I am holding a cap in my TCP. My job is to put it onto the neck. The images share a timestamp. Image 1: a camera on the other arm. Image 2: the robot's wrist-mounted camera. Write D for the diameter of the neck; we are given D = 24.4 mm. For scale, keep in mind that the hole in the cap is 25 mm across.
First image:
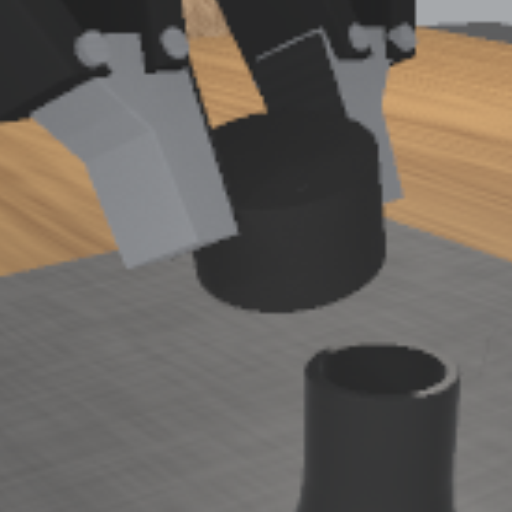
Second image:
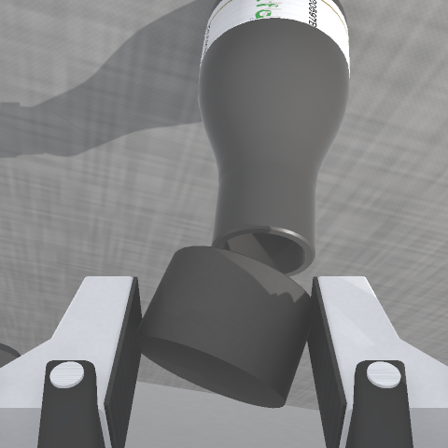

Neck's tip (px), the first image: (382, 368)
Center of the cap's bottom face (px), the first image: (290, 256)
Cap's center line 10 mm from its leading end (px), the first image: (283, 202)
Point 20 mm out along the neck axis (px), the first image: (387, 246)
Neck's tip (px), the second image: (262, 256)
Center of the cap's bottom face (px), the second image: (243, 286)
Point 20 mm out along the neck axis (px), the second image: (257, 336)
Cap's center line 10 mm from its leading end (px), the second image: (223, 333)
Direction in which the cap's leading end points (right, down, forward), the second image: [0.37, -0.84, 0.40]
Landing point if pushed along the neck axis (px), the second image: (248, 218)
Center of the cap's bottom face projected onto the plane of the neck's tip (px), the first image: (290, 351)
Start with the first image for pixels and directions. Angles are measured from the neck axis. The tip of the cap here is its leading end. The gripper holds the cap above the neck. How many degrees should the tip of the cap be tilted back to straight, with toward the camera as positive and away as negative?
+16°
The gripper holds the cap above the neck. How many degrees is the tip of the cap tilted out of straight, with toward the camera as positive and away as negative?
-16°
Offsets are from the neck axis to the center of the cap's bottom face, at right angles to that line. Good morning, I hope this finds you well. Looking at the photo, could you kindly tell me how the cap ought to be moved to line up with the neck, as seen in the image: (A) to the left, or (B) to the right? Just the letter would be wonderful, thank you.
B
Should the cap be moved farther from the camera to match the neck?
No
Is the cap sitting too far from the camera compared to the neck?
Yes
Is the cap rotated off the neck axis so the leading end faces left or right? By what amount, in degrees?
6° right
